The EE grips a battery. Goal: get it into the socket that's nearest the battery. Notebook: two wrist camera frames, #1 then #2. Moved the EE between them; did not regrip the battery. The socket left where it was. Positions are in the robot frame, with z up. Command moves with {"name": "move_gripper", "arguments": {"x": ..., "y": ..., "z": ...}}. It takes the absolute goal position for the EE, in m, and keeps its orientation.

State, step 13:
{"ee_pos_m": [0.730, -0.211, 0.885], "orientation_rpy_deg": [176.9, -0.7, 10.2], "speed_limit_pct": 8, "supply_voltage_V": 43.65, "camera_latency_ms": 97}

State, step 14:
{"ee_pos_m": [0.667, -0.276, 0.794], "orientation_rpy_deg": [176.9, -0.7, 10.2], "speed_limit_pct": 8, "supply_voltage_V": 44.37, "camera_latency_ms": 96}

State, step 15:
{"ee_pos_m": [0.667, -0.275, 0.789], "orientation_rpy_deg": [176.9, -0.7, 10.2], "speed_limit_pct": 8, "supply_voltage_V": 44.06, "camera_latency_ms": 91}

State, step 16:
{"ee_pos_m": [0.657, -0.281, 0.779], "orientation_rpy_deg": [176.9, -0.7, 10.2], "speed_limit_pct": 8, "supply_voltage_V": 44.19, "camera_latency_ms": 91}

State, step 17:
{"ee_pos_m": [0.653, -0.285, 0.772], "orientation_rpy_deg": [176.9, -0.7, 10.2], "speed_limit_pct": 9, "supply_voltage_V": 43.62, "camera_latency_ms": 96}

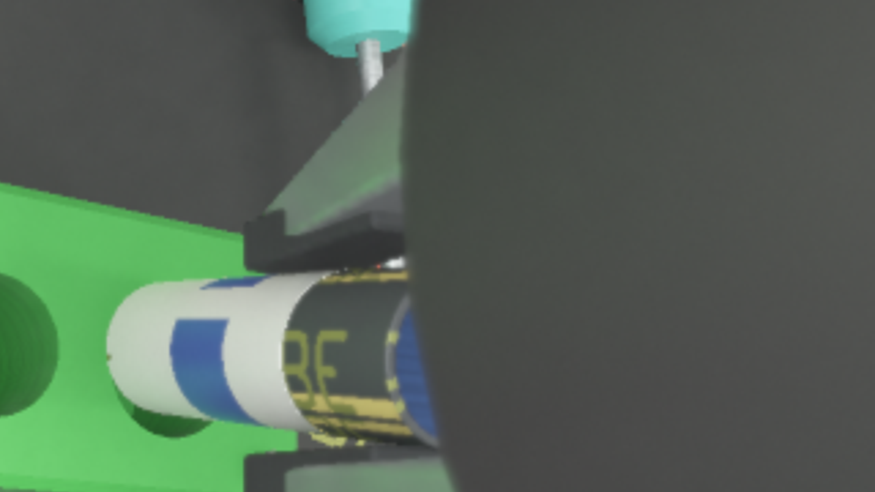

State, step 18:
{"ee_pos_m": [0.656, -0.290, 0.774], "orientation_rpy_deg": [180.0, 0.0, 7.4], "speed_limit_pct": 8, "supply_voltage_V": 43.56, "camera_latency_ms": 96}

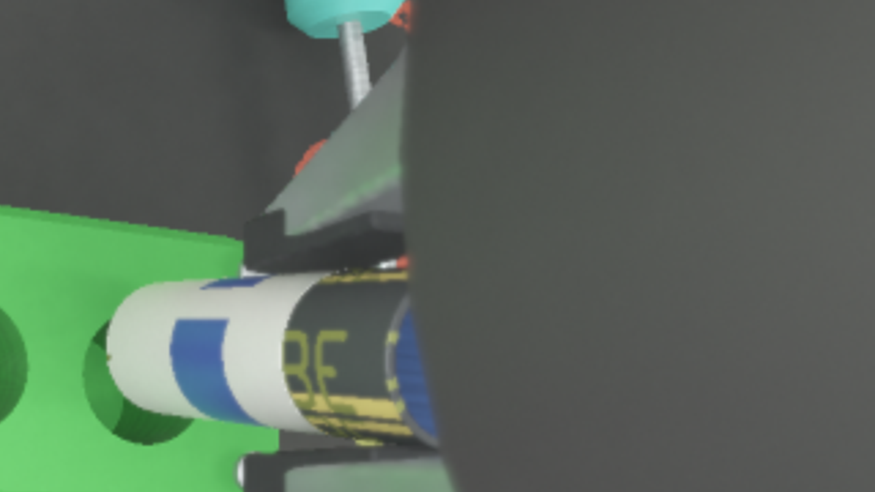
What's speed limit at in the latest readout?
8%
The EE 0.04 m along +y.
{"name": "move_gripper", "arguments": {"x": 0.656, "y": -0.250, "z": 0.774}}
